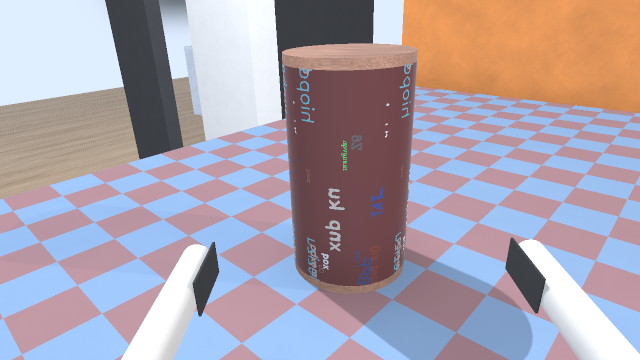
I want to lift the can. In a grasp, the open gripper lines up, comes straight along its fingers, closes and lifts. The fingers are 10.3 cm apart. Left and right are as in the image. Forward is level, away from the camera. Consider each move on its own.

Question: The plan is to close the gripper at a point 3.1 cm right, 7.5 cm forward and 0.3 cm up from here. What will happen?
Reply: A finger hits the can on the way in.

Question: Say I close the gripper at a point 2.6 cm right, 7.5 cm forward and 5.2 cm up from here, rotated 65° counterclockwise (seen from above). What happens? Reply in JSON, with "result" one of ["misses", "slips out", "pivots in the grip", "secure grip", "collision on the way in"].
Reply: {"result": "slips out"}

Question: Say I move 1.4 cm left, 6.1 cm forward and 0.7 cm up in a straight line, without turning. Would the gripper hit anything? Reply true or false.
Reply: false
